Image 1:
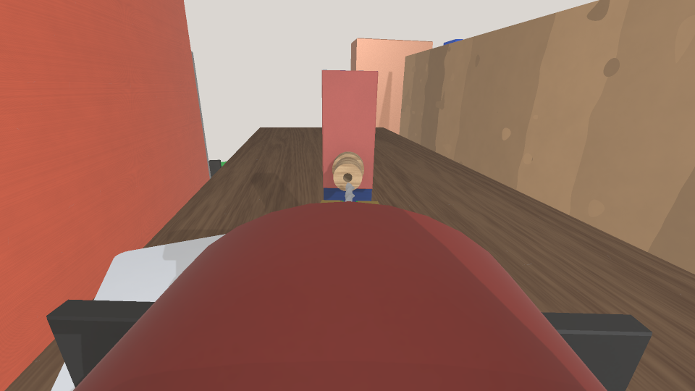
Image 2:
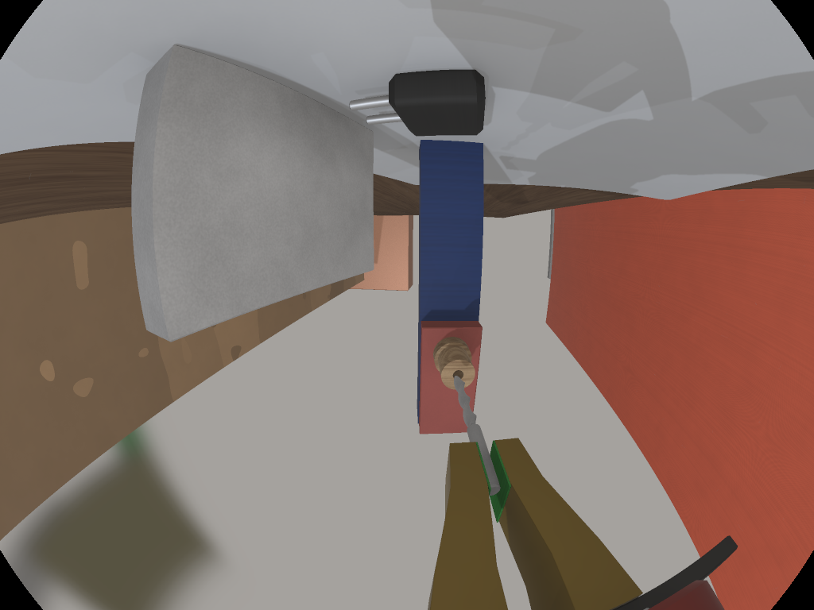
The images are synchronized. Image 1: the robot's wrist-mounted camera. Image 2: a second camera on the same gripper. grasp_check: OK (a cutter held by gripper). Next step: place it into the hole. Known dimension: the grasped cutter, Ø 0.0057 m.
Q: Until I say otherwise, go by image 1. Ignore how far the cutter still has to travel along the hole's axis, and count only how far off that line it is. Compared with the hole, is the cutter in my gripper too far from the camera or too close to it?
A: It's too far from the camera.
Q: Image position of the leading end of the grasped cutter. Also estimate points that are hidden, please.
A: [350, 186]
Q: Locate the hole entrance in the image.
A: [347, 177]
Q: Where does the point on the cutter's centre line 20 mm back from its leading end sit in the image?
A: [349, 196]
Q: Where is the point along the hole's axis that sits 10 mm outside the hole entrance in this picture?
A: [347, 182]
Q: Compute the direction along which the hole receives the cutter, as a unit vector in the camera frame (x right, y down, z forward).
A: [0.02, -0.34, 0.94]
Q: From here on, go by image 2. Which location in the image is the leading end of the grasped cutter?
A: [458, 379]
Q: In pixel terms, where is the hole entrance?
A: [458, 375]
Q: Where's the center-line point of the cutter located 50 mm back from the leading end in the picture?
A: [477, 442]
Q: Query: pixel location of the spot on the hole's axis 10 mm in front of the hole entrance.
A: [461, 384]
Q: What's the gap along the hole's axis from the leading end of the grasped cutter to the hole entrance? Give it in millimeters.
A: 9.5 mm
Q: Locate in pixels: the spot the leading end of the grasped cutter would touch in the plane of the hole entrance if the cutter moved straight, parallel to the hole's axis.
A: [455, 370]
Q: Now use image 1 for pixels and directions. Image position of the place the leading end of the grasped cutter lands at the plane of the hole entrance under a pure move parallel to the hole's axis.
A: [350, 181]
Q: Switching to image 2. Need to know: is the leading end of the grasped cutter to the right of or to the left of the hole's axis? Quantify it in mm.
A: Left, 0.8 mm
